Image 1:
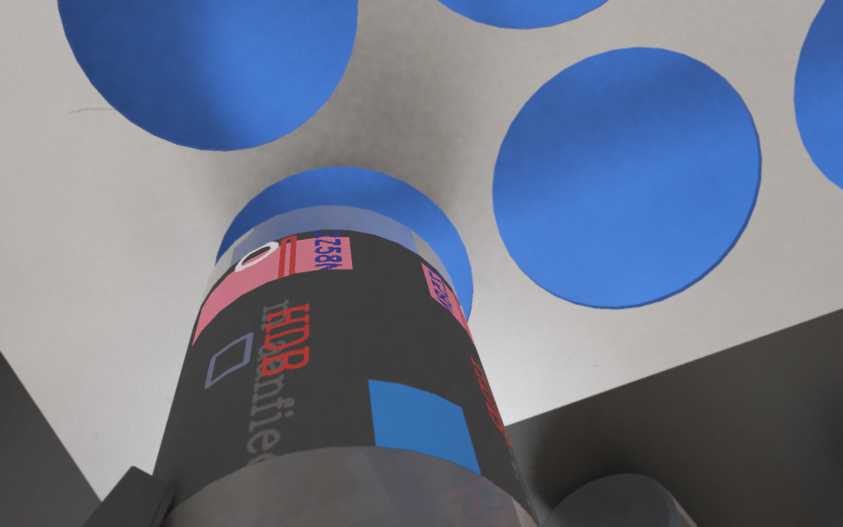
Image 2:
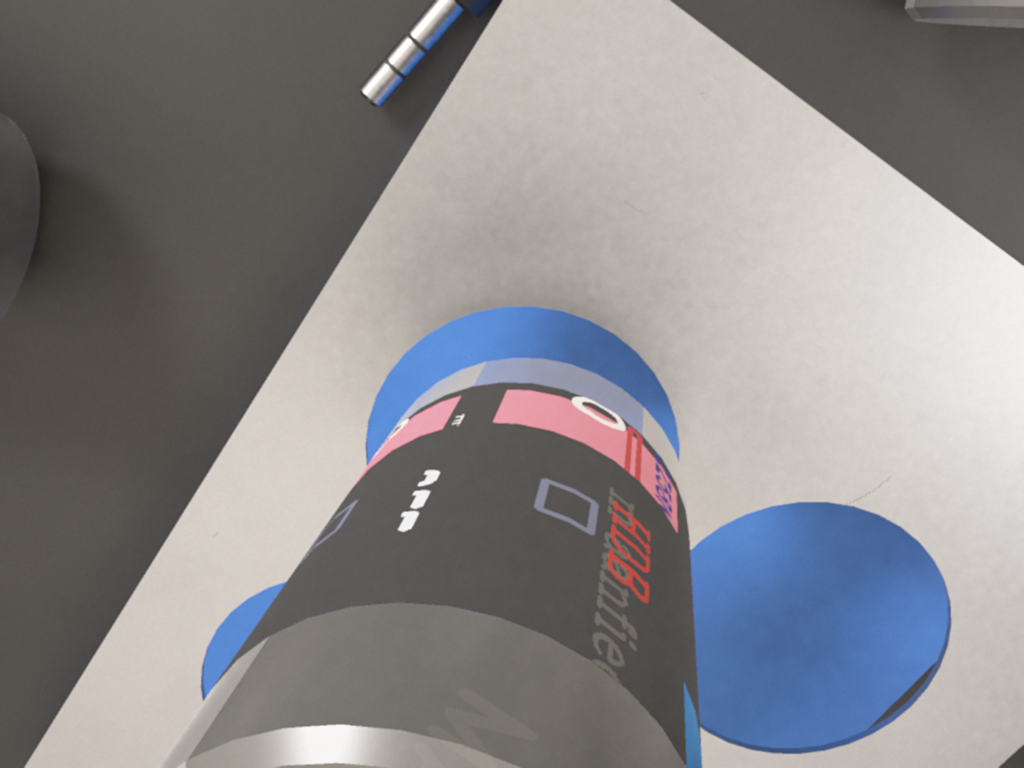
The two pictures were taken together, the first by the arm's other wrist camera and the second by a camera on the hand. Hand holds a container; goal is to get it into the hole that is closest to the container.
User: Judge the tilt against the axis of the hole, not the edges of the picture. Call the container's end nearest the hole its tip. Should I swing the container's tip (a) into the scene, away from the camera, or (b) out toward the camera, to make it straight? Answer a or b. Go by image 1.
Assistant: a
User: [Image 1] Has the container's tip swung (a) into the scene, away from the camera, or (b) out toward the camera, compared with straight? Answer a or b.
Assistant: b
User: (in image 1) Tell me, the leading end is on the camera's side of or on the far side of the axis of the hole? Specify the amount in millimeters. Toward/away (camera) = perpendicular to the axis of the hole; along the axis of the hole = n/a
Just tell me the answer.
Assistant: camera's side, 1.0 mm
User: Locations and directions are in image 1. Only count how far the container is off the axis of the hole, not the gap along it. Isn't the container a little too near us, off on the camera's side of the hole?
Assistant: Yes
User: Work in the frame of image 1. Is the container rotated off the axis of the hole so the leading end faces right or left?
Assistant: left
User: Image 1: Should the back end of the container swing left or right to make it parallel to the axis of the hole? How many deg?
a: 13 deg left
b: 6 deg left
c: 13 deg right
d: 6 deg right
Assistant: b
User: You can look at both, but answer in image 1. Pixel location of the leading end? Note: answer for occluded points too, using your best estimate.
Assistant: (331, 321)
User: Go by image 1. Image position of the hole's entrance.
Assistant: (344, 293)
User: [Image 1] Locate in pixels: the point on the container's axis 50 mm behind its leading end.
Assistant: (337, 467)
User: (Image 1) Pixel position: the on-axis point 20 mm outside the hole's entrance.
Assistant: (338, 328)
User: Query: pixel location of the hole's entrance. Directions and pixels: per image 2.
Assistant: (521, 458)
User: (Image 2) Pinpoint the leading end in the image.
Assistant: (531, 500)
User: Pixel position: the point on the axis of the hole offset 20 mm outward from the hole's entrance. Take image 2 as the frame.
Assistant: (519, 502)
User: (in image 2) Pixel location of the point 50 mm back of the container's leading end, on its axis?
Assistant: (484, 661)
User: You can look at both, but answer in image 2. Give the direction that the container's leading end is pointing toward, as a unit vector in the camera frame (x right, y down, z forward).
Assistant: [0.15, -0.33, 0.93]
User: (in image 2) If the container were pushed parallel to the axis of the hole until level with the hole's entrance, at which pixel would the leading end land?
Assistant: (532, 458)
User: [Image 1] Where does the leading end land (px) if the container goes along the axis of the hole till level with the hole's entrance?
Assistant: (336, 288)
